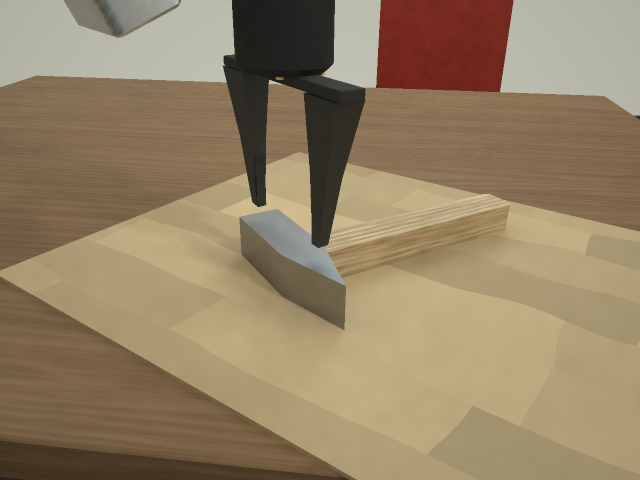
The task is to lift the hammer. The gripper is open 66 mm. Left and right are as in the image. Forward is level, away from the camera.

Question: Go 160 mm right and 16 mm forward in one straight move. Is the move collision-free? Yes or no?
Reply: Yes
